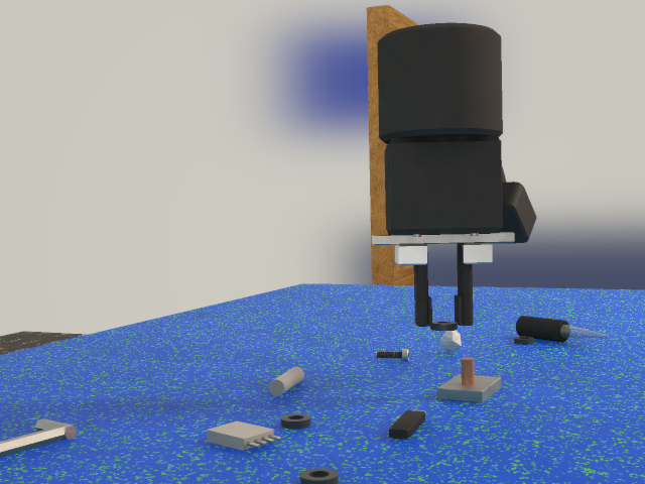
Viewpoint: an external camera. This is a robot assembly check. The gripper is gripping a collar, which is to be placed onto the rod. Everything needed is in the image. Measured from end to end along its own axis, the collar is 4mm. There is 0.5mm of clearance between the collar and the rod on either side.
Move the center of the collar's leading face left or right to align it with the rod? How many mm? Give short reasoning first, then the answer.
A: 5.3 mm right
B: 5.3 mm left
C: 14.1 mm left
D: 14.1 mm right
Bottom at (443, 329), rod at (467, 358)
Gap along the axis ≈ 18.2 mm
Pushed straight on, it lands at (444, 358)
Its miss has a component of 23.3 px left
Scale that way ≈ 1.65 px/mm
Offset = 23.3 / 1.65 = 14.1 mm
Answer: D
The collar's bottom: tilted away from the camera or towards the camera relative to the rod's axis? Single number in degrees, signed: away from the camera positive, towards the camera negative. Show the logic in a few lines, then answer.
If it were straight, the collar would be seen about 81° from end-on
It's seen about 83° from end-on
Its upper end leans 83 - 81 = 2° away from the camera, so its bottom points towards the camera
Answer: -2
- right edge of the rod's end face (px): (473, 358)
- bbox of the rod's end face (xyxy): [461, 357, 473, 359]
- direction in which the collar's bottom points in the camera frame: [0.00, 1.00, 0.02]
